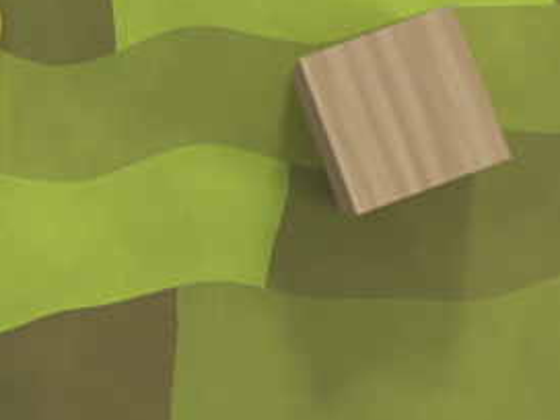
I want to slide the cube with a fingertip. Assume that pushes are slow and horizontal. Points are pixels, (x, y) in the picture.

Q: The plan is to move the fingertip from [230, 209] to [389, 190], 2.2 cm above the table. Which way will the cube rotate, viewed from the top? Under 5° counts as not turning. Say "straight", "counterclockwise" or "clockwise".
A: counterclockwise
